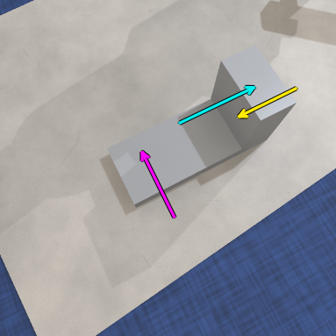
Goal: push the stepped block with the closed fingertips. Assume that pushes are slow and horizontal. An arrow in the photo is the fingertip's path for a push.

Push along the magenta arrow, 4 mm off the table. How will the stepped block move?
It slides, and turns clockwise by about 35° (seen from above).
